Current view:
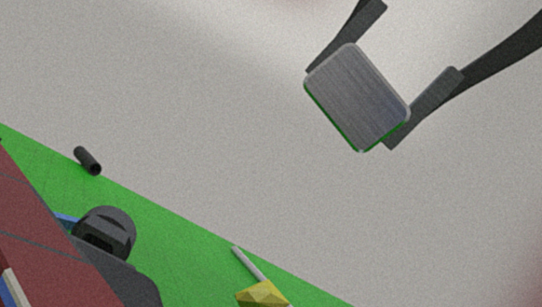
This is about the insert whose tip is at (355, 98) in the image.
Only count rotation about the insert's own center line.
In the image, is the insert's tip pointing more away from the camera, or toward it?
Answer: toward
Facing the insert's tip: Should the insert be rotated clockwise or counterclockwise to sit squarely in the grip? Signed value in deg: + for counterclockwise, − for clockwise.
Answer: 7
